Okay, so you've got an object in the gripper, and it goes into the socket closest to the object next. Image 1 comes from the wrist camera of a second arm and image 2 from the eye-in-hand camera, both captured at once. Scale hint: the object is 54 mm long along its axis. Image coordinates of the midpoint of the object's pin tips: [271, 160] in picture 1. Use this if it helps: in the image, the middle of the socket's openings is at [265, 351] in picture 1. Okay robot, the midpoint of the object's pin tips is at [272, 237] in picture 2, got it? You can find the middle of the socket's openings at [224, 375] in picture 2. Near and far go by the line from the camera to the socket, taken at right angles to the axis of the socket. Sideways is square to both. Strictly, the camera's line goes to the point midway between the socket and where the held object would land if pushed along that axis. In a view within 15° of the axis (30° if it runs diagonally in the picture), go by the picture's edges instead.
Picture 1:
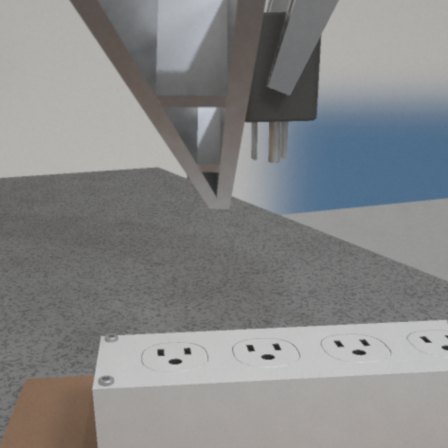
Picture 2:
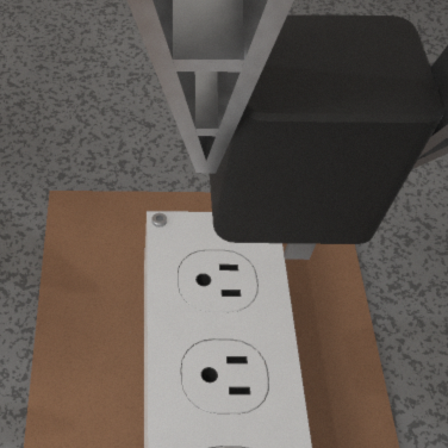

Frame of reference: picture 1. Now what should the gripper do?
It's lined up and straight, so push it straight in.
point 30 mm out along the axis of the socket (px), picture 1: [267, 291]
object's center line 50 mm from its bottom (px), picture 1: [274, 27]
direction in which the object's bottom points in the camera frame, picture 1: [0.02, 0.92, 0.38]
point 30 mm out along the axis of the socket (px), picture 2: [237, 339]
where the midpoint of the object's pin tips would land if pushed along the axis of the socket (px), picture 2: [225, 375]
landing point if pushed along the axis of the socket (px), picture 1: [265, 351]
